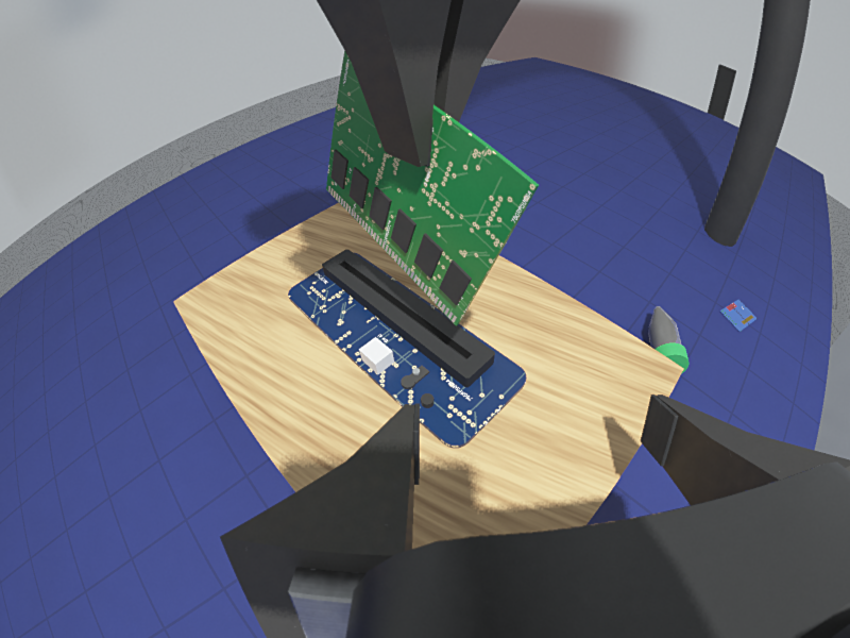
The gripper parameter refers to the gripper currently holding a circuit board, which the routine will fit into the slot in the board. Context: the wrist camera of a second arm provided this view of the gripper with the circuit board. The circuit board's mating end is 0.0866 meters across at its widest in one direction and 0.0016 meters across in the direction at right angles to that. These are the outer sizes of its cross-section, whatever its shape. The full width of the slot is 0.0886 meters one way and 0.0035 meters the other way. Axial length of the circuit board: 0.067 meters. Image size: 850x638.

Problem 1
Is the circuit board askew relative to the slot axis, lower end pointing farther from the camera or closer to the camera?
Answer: farther

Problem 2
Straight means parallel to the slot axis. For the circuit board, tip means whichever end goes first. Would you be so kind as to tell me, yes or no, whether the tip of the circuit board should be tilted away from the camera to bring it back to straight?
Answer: No

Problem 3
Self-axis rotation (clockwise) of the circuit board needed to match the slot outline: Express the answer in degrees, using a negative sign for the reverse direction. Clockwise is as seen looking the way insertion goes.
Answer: -1

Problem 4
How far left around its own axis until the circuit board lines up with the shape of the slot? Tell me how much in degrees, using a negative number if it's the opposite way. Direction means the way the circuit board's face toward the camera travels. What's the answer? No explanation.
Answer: -1

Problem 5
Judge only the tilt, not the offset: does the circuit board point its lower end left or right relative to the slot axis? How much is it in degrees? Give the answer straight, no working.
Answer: 15° left

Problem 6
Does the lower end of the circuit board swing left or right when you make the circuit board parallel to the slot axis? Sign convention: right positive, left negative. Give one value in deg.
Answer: 15
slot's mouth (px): [397, 302]
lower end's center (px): [385, 249]
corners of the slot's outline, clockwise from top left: [339, 263], [344, 260], [471, 353], [465, 358]
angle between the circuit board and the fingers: 17°
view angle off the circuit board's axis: 44°
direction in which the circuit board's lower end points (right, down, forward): [-0.24, 0.54, 0.81]
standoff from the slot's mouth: 31.6 mm
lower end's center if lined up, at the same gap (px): [389, 248]
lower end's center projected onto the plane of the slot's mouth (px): [393, 303]
